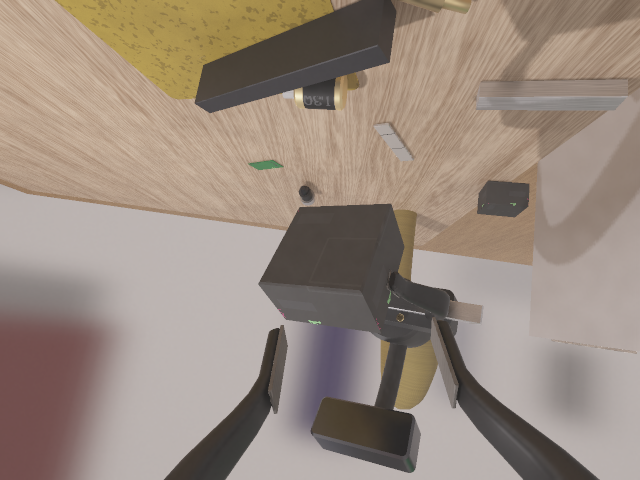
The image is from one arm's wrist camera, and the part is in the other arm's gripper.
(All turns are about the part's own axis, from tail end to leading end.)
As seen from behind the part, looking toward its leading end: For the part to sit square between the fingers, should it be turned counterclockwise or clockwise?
Counterclockwise

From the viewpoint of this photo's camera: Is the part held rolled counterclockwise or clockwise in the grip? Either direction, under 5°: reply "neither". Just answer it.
neither
